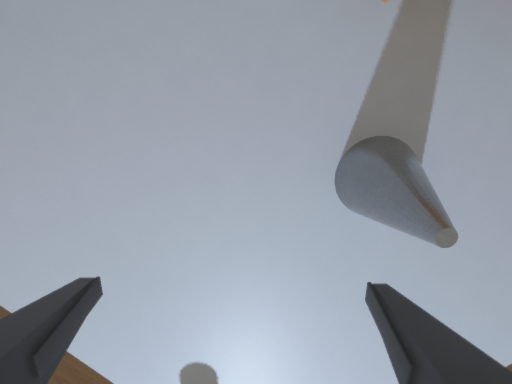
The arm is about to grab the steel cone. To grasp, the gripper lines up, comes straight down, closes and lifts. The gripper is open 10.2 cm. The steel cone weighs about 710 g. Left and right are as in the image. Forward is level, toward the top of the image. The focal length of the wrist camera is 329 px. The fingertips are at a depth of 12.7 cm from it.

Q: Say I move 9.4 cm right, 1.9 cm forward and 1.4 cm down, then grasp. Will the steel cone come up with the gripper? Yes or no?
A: No

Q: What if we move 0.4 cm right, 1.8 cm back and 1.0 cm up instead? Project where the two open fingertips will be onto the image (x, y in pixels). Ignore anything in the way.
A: (106, 342) and (378, 349)

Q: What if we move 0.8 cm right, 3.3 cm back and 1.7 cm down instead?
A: (146, 323) and (364, 328)
